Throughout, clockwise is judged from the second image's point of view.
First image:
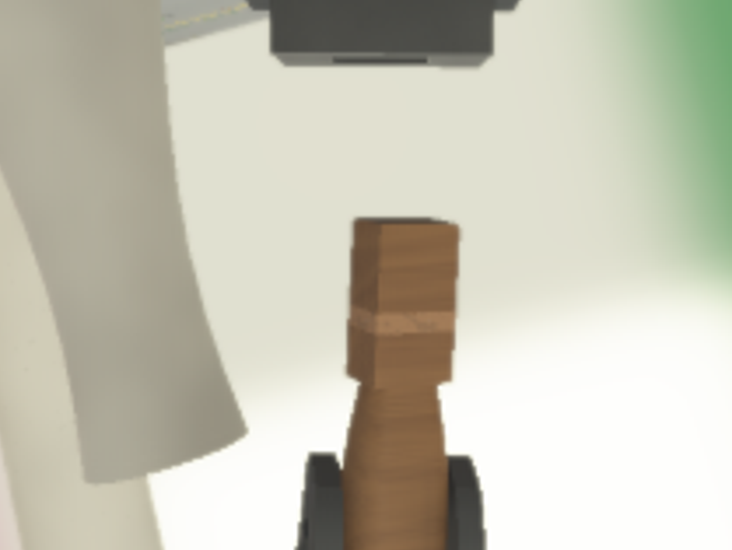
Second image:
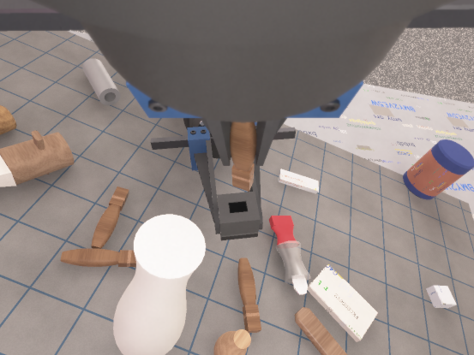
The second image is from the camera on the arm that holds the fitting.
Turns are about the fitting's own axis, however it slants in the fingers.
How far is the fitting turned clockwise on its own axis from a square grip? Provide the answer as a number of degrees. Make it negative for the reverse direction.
21

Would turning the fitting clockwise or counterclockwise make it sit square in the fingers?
Counterclockwise
